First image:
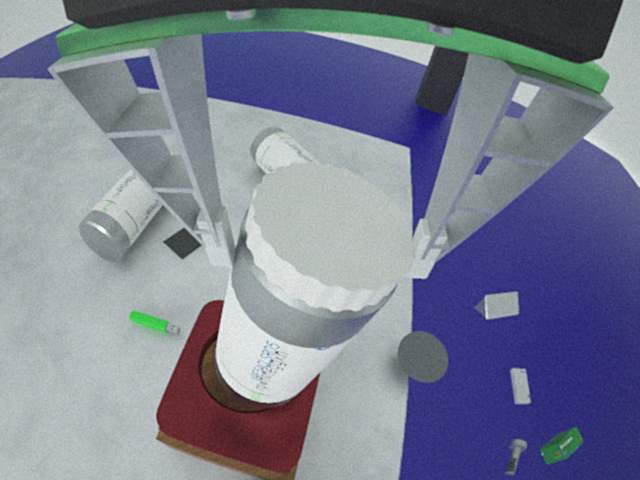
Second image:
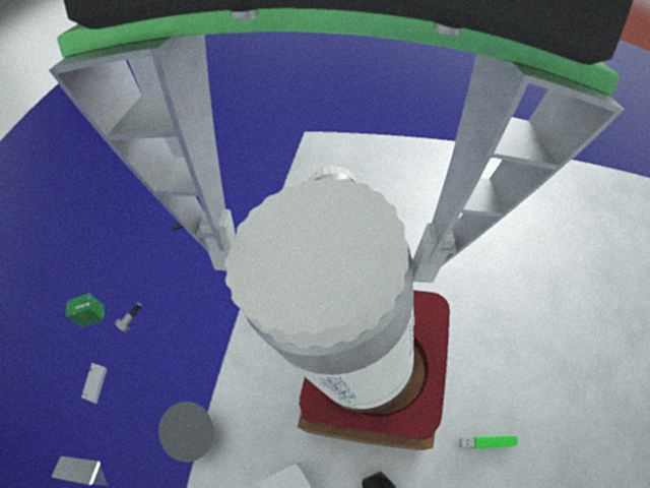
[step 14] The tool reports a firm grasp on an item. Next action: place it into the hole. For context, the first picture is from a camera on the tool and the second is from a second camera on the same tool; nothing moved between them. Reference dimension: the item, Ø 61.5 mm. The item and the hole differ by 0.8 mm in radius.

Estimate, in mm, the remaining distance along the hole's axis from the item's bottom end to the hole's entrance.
3.9 mm

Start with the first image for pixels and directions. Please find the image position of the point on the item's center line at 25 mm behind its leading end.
[267, 351]

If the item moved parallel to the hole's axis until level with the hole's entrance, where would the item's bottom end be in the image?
[260, 366]

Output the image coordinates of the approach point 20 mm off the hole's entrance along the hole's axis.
[247, 354]

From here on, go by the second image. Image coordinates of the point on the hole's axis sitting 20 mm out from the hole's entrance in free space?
[381, 359]

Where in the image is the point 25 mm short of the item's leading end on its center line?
[361, 357]

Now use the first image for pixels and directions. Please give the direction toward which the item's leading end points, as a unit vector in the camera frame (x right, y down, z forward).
[-0.31, 0.63, 0.71]

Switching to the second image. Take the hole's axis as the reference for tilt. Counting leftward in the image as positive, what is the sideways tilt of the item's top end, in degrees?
7°

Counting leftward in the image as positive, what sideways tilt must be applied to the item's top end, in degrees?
-7°

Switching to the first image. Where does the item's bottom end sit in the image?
[260, 364]

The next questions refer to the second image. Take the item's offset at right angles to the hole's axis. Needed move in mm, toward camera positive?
-1.7 mm

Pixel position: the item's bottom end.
[366, 367]

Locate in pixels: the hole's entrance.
[379, 368]

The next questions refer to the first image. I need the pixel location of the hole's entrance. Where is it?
[247, 365]

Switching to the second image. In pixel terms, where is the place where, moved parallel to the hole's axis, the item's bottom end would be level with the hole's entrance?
[366, 369]
